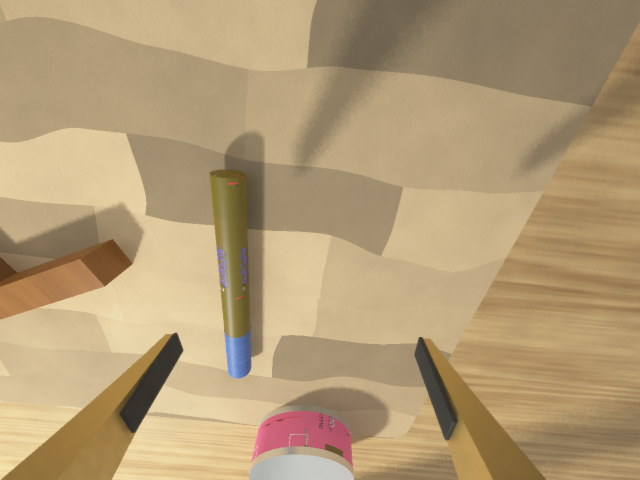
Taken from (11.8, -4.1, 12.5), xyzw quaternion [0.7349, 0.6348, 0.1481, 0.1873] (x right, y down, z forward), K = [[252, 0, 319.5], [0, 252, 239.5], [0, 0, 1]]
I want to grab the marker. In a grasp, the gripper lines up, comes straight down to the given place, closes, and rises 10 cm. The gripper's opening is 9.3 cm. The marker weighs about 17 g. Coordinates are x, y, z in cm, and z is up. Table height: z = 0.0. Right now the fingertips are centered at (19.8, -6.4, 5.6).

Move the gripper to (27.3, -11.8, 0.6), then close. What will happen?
It's held firmly, and lifts cleanly.

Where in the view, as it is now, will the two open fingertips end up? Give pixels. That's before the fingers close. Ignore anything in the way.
(188, 363) and (315, 365)

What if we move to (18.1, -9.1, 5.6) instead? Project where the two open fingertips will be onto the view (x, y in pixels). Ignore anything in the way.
(97, 317) and (343, 322)

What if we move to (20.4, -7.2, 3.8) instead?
(189, 320) and (384, 323)

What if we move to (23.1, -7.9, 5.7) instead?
(178, 395) and (381, 399)

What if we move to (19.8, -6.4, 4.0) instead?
(199, 312) and (404, 315)

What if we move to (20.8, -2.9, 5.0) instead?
(274, 337) and (494, 341)

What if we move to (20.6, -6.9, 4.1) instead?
(195, 328) and (394, 332)

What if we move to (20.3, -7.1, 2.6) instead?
(202, 301) and (383, 304)

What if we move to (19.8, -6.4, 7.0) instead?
(160, 374) and (429, 379)
